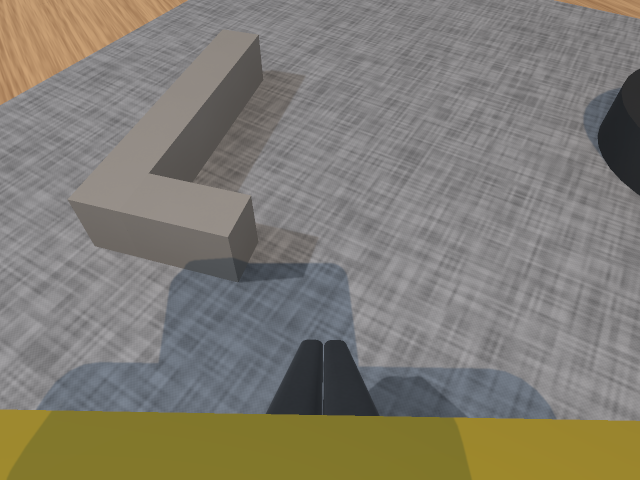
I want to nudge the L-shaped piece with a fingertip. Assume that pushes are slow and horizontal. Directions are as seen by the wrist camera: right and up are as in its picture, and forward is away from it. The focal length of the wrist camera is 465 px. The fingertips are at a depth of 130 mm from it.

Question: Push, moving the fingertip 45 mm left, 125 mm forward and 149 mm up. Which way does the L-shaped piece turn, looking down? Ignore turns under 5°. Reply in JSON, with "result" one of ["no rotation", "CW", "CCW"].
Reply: {"result": "CCW"}

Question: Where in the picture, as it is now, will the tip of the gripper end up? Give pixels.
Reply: [239, 31]

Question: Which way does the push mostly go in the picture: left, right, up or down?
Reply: up

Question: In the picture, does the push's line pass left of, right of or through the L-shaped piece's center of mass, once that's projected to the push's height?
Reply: Right of it
